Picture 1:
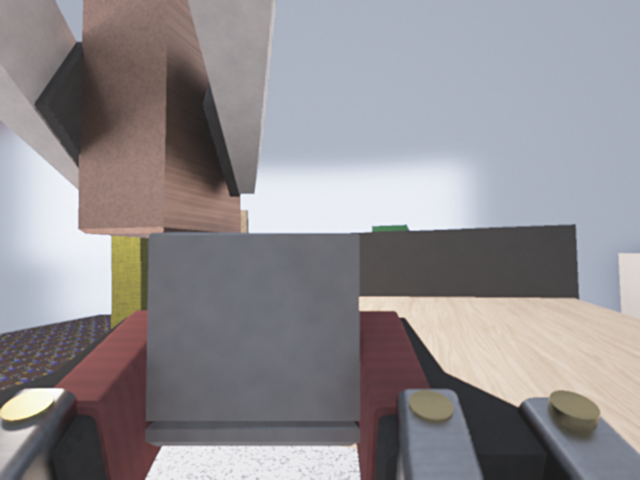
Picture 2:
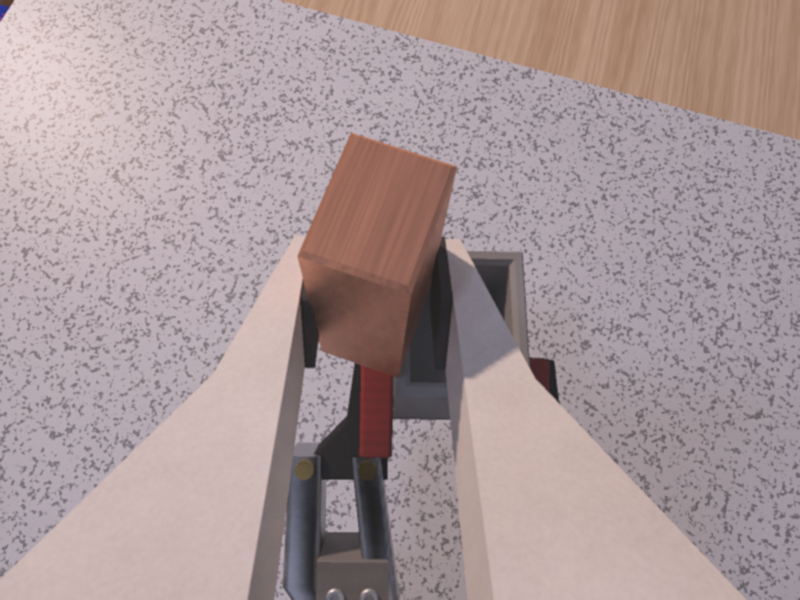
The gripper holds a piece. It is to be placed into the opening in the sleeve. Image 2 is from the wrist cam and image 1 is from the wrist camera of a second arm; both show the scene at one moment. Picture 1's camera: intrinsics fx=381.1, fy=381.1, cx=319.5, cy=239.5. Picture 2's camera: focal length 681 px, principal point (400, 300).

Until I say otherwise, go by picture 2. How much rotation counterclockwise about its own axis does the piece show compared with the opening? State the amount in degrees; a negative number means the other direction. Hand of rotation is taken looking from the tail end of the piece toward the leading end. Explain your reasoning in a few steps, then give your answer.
Across its leading end, its midline runs from (343, 308) to (410, 330)
Matched to the opening, that would run from (341, 318) to (412, 320)
So it's rolled about 19° clockwise
=> -19

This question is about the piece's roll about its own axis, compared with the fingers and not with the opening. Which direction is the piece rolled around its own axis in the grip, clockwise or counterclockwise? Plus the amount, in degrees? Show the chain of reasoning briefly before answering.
Across its leading end, its midline runs from (343, 308) to (410, 330)
Square in the fingers, that would run from (341, 318) to (412, 320)
So it's rolled about 19° clockwise
=> Clockwise, 19 deg

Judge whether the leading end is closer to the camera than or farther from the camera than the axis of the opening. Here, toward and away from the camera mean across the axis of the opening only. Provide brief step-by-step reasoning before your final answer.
Picture 2: leading end at (377, 319), opening at (461, 320)
Picture 1: leading end at (167, 236), opening at (270, 237)
Let g be the gap along the axis, d the offset away from picture 2's camera, and s the offset to the right in picture 2
s ≈ -19.0 mm
In picture 2 it looks -6.8 mm out along the axis: 0.33 g + 0.93 d + 0.17 s = -6.8
In picture 1 it looks 0.1 mm out along the axis: 1.0 g - 0.04 d + 0.01 s = 0.1
Solving: g = 0.1 mm, d = -3.9 mm
=> Closer

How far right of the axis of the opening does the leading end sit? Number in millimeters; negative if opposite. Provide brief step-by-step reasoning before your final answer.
Leading end at (377, 319), opening at (461, 320)
Gap along the axis ≈ 0.2 mm
Pushed straight in, it lands at (377, 319)
Its miss has a component of 83.2 px left
Scale that way ≈ 4.39 px/mm
Offset = 83.2 / 4.39 = 19.0 mm
=> -19.0

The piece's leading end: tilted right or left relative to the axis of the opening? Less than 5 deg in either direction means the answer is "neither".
neither

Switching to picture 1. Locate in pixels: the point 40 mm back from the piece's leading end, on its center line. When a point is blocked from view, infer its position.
(171, 29)

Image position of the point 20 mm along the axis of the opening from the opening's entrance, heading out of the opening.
(270, 133)

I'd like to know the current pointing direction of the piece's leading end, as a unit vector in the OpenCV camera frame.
[0.00, 1.00, -0.04]

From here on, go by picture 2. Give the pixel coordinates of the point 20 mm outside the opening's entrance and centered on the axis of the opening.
(474, 289)

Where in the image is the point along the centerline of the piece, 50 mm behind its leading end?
(379, 221)

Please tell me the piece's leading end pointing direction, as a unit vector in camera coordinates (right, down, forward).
[-0.04, 0.34, 0.94]

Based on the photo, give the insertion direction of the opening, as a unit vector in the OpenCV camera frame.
[-0.04, 0.34, 0.94]

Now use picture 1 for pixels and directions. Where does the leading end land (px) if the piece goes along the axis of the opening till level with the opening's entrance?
(167, 237)
